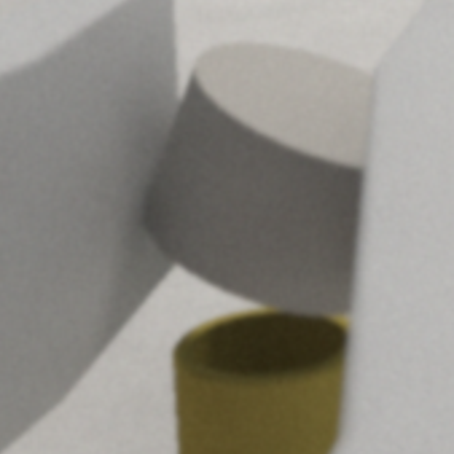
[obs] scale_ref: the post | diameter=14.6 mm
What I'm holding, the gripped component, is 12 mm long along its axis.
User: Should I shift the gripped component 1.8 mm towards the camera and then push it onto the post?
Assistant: Not yet. That move goes the wrong way. Tilt the gripped component's top 21° left and 7° away from the camera, pivoting on its leading end. Shift the gripped component 1.8 mm away from the camera. Then slide it straight on.
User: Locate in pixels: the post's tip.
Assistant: (270,341)
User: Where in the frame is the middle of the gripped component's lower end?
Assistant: (272,246)
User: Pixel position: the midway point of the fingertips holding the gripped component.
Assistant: (312,116)
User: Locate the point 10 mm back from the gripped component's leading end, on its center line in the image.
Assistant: (316,130)
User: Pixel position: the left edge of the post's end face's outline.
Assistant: (171,349)
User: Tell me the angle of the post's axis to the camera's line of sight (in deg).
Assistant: 67
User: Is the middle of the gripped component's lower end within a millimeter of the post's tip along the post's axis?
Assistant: No
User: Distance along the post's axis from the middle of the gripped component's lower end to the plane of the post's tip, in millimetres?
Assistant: 8.5 mm
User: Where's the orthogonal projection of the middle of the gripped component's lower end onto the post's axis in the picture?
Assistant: (266,238)
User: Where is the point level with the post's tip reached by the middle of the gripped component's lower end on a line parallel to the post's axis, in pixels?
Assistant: (276,350)
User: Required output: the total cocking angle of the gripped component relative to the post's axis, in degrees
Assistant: 22
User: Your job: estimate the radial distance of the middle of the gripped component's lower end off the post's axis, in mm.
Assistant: 1.9
